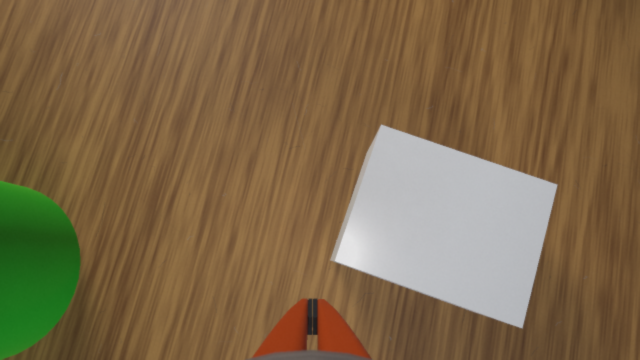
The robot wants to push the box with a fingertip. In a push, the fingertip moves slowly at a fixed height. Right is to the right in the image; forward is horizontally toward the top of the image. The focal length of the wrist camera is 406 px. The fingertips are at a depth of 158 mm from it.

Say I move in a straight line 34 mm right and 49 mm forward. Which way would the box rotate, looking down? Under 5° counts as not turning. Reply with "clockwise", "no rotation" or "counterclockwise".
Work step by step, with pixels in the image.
The push goes from (312, 306) to (395, 184).
In the image, it goes mostly up.
The center of mass is at (431, 226). Projected to the push's height, it's at (441, 223).
The push's line passes left of the center of mass.
Pushing up, left of the center of mass, turns it clockwise.
Answer: clockwise

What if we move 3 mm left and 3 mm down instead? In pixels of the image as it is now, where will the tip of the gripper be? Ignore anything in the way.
(305, 305)

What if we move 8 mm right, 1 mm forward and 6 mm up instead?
(334, 306)

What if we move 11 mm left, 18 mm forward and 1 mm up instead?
(284, 259)
